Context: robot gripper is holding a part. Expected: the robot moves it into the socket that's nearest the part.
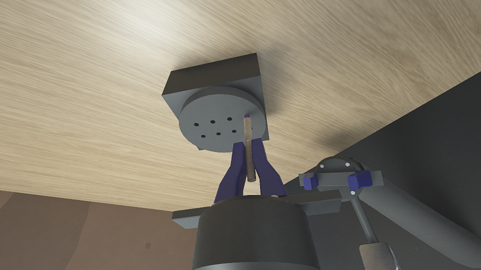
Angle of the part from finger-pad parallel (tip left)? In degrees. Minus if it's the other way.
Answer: 0
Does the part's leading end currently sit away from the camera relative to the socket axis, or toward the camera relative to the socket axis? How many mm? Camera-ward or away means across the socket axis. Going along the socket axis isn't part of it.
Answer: Toward, 2 mm
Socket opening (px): (247, 116)
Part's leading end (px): (246, 115)
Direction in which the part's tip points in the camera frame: [-0.03, -0.77, 0.64]
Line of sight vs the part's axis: 44 degrees
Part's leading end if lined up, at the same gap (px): (247, 116)
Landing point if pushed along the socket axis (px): (246, 114)
